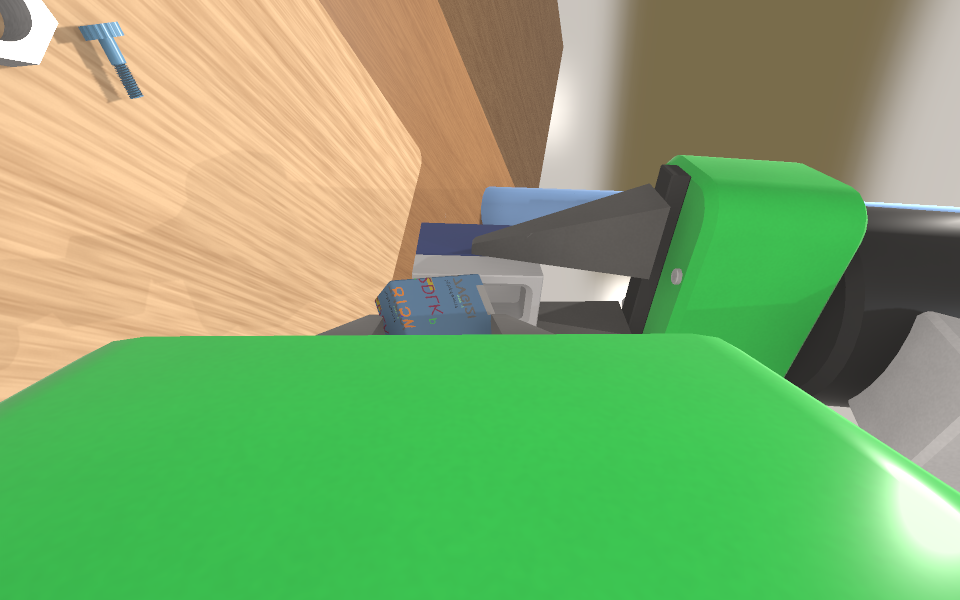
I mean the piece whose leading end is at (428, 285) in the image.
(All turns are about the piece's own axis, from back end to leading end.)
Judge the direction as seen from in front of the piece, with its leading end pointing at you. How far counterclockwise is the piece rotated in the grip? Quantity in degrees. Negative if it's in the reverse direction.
30
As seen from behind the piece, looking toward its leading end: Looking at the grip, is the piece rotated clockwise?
Yes
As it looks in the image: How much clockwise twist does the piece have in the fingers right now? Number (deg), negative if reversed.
30
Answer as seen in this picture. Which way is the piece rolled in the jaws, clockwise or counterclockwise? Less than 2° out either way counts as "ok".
Clockwise
